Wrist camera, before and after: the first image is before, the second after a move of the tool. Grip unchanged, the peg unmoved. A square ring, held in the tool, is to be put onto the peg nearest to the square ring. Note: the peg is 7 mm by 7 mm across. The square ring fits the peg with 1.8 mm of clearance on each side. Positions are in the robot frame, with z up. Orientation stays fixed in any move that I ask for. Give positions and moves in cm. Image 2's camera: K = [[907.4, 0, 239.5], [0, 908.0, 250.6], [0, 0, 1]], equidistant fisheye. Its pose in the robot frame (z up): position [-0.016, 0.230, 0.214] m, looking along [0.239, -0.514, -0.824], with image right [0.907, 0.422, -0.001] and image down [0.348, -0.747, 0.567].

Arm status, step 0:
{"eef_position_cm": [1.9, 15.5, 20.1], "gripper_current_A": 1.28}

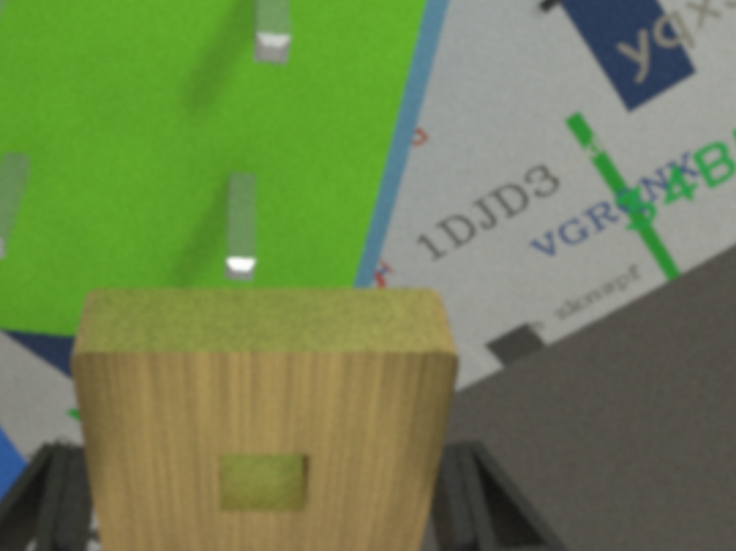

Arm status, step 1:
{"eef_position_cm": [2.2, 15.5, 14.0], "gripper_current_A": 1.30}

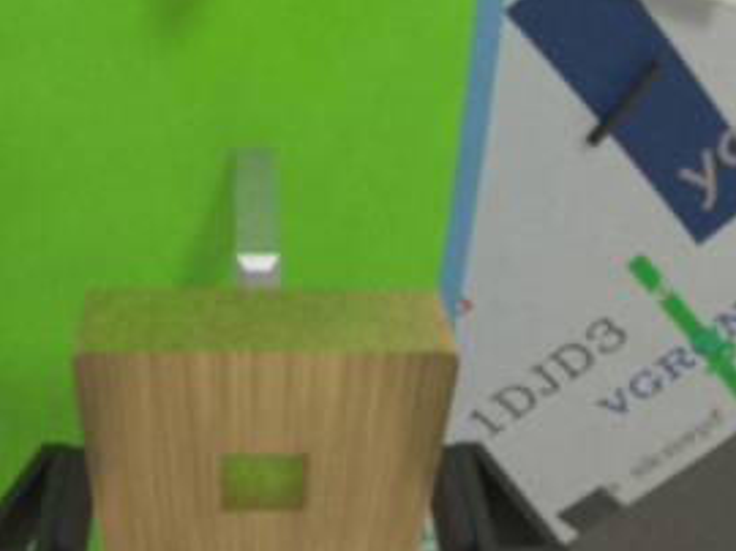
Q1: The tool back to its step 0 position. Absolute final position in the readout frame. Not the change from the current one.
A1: [1.9, 15.5, 20.1]

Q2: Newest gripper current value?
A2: 1.30 A

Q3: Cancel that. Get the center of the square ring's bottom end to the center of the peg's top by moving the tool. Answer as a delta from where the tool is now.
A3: [0.0, -0.1, -3.1]
